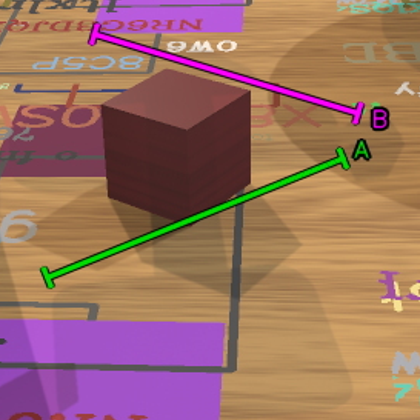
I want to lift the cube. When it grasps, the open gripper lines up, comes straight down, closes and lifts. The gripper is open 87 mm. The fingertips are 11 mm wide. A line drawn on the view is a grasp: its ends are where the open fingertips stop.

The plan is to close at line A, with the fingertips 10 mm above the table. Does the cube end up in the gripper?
No
